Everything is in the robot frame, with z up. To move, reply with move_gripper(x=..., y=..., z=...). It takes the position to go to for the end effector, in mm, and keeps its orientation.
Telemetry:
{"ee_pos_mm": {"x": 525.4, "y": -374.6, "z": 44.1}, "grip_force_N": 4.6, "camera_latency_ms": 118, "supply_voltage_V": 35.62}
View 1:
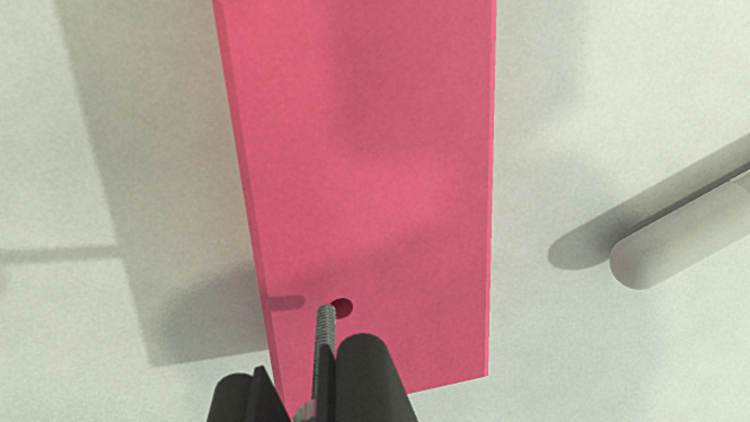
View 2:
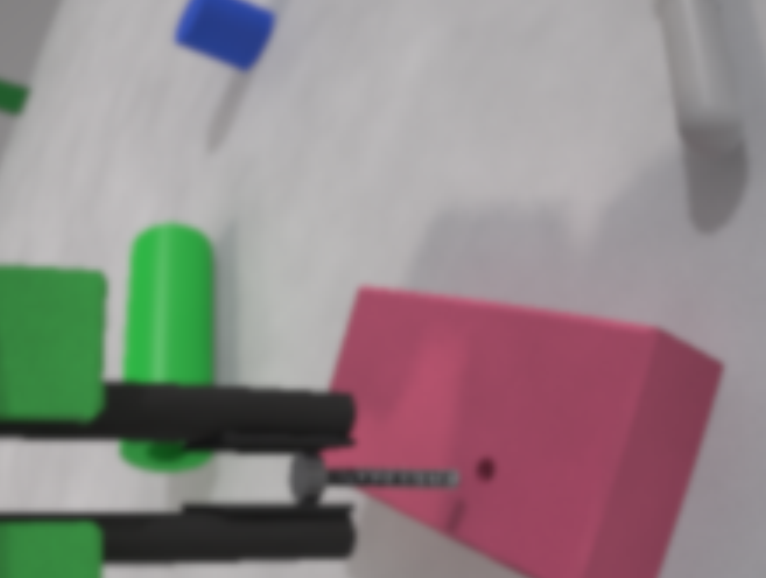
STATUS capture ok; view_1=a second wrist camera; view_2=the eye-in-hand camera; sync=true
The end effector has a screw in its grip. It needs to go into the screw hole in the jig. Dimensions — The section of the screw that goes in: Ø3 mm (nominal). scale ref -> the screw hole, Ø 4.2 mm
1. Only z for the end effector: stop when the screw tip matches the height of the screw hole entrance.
move_gripper(x=525.4, y=-374.6, z=41.1)
